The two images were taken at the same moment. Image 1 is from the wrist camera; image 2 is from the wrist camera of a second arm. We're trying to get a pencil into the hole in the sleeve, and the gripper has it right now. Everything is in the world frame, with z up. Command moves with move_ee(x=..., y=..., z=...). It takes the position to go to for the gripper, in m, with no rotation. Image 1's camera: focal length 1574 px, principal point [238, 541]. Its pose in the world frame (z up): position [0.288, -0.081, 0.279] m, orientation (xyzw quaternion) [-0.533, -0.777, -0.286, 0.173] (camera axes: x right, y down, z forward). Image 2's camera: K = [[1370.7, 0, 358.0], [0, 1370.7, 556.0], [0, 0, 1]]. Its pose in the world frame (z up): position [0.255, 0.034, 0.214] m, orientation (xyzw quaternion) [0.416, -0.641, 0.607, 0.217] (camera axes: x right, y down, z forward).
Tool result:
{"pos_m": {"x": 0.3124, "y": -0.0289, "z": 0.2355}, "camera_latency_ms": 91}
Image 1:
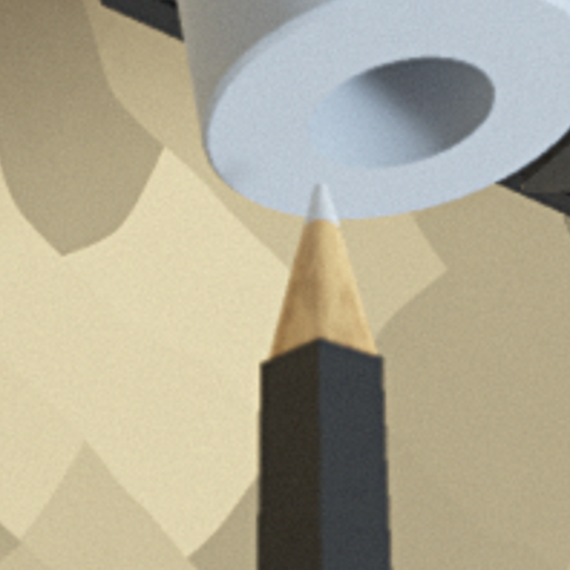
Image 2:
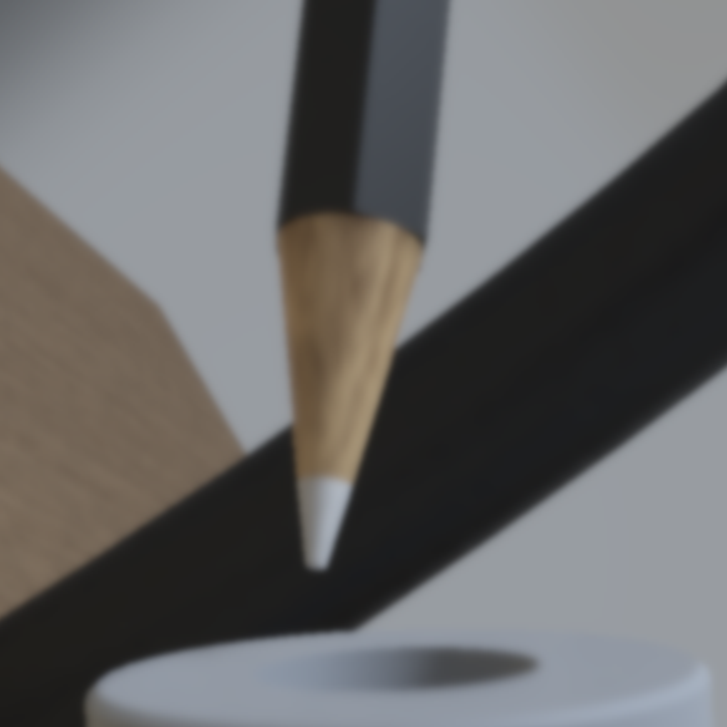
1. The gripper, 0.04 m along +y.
move_ee(x=0.3124, y=0.0111, z=0.2355)
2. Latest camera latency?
91 ms
